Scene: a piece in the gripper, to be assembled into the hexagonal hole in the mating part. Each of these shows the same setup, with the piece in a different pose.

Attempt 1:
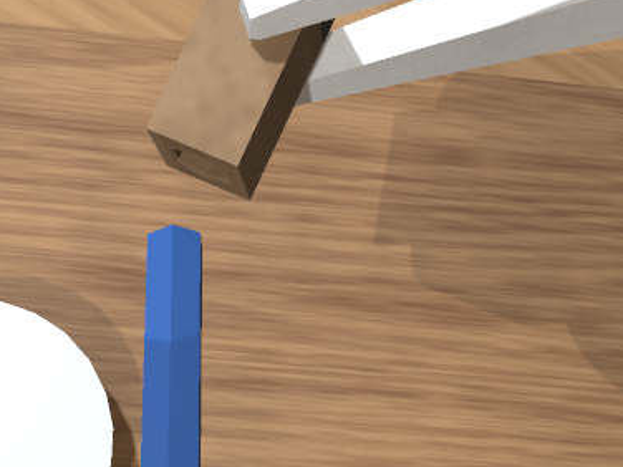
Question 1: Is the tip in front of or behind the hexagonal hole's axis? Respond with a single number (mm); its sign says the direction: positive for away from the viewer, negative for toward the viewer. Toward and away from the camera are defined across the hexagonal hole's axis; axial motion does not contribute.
3.3
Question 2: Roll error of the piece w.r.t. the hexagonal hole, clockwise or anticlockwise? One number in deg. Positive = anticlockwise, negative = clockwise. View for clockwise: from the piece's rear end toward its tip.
-1
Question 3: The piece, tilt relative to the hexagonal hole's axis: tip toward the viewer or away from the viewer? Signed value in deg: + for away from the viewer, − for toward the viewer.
27
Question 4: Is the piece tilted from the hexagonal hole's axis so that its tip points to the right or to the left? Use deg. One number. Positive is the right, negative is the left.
-20

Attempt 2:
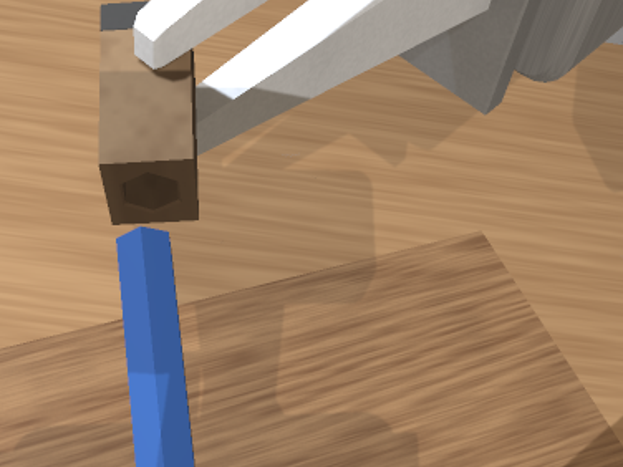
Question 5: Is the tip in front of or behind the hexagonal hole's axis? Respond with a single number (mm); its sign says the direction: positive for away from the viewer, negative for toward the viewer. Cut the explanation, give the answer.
-2.1
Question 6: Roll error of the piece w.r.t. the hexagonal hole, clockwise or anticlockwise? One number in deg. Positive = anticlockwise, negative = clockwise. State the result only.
0
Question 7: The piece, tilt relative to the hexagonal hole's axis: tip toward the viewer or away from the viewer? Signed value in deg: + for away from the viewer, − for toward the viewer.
0
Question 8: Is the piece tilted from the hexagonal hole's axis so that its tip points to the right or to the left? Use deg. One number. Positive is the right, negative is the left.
-5

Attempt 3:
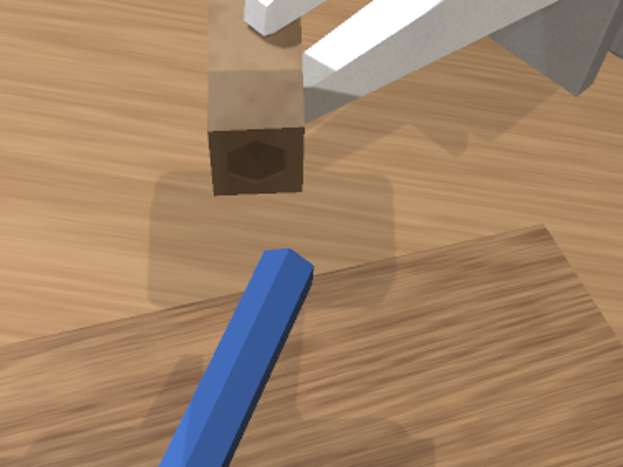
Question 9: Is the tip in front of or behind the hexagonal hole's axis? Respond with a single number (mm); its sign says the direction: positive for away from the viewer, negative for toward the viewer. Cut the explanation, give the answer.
3.5
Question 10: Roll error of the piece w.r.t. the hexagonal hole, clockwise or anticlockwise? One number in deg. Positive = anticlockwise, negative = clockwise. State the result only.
-1
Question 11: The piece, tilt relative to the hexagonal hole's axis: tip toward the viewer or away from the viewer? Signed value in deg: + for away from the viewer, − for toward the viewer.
7
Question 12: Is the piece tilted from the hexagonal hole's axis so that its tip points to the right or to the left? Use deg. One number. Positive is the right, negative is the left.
22
